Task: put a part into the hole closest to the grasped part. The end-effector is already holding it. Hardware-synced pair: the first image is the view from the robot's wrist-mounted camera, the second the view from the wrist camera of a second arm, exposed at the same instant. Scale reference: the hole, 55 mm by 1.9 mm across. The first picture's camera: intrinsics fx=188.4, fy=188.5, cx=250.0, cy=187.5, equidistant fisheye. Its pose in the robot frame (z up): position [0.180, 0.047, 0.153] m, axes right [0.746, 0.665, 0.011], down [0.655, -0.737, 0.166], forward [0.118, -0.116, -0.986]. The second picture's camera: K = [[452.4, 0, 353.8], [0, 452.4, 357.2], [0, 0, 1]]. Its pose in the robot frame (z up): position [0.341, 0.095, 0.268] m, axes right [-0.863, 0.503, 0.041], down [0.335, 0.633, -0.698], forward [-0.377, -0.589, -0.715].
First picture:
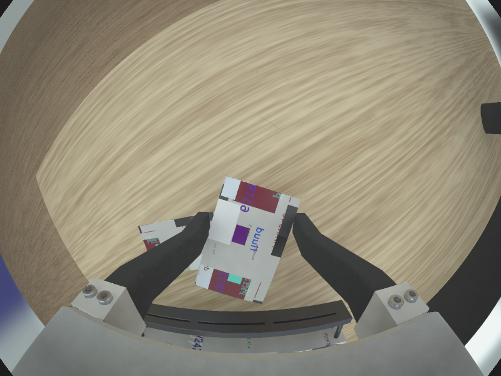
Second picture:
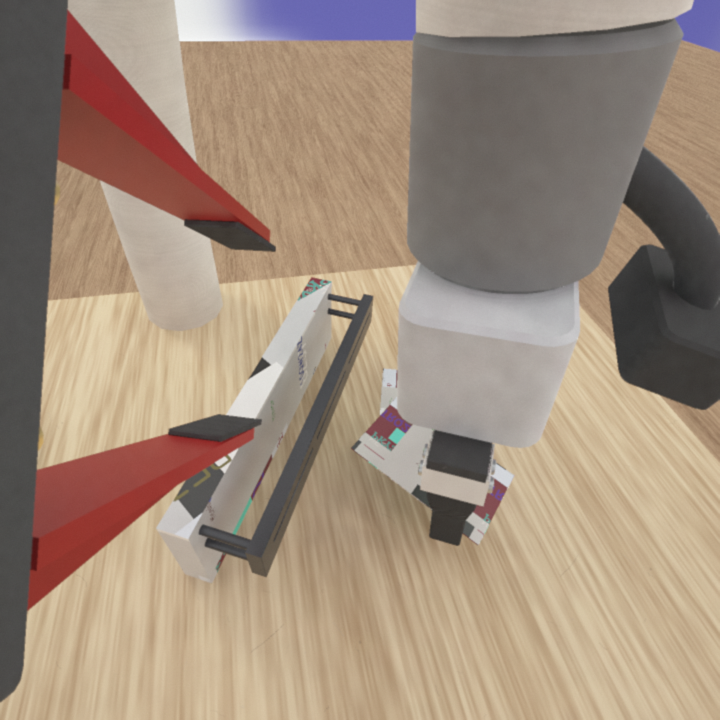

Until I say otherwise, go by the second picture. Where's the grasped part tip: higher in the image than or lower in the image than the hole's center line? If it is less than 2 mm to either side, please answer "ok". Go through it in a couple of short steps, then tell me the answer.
Tip at (376, 420), hole at (332, 402)
Gap along the axis ≈ 28.6 mm
Pushed straight in, it lands at (332, 408)
Its miss has a component of 5.9 px toward the bottom of the picture
Scale that way ≈ 1.61 px/mm
Offset = 5.9 / 1.61 = 3.7 mm
Answer: lower
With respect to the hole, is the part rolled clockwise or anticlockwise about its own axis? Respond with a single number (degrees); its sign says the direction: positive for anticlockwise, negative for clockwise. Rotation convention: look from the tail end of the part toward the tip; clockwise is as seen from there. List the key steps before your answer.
Across its tip, its midline runs from (352, 446) to (397, 396)
Matched to the hole, that would run from (351, 447) to (397, 395)
So it's rolled about 2° clockwise
Answer: -2
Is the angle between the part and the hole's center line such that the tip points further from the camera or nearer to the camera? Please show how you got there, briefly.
If it were straight, the part would be seen about 85° from end-on
It's seen about 81° from end-on
Its tail end leans 85 - 81 = 4° nearer to the camera, so its tip points further from the camera
Answer: further
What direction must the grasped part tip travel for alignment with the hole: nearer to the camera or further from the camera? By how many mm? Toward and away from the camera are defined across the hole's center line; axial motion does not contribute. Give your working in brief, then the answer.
The second picture: tip at (376, 420), hole at (332, 402)
The first picture: tip at (228, 295), hole at (230, 323)
Let g be the gap along the axis, d the offset away from the second picture's camera, and s the offset downward in the second picture
s ≈ 3.7 mm
In the second picture it looks 29.1 mm out along the axis: 0.98 g + 0.19 d = 29.1
In the first picture it looks 22.9 mm out along the axis: 0.64 g + 0.69 d + 0.35 s = 22.9
Solving: g = 28.8 mm, d = 4.6 mm
Answer: nearer, 4.6 mm
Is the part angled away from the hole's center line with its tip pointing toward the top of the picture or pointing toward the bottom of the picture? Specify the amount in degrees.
up, 21°
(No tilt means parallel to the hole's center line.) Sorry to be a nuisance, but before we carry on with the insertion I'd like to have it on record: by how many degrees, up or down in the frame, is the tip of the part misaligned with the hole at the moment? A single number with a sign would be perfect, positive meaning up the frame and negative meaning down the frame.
+21°
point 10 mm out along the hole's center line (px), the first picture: (229, 316)
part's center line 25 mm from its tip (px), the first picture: (237, 268)
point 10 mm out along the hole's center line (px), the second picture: (347, 406)
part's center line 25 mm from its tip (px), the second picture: (409, 444)
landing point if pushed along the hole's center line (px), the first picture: (231, 318)
